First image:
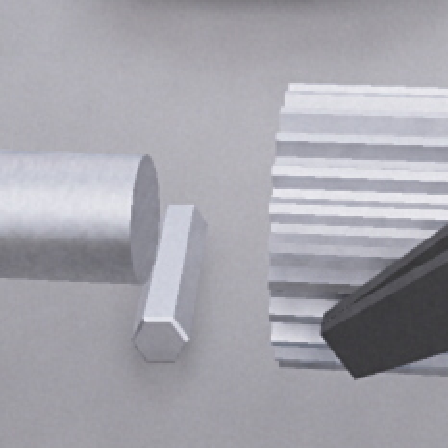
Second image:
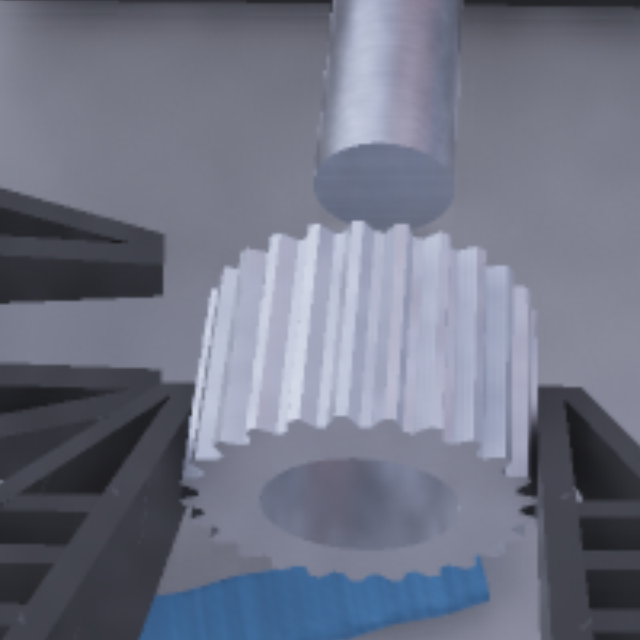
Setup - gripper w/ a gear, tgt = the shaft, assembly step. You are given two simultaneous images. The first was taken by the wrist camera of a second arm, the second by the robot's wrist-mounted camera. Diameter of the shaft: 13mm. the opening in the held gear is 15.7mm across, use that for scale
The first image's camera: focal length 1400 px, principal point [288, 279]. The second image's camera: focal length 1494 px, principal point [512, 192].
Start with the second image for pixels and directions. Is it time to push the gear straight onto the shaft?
Yes. It's lined up and straight, so slide it straight on.
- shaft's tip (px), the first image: [145, 219]
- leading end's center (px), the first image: [287, 225]
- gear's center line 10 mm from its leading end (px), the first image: [388, 229]
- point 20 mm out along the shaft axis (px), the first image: [343, 228]
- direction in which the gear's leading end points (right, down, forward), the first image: [-0.99, -0.05, 0.12]
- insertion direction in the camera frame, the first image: [-0.99, -0.05, 0.12]
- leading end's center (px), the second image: [374, 320]
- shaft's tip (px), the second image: [384, 188]
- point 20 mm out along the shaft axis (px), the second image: [370, 375]
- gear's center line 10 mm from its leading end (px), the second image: [366, 422]
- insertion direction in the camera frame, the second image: [0.00, -0.78, 0.62]
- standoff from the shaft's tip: 14 mm
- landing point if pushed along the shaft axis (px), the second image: [384, 188]
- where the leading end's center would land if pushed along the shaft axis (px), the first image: [145, 219]
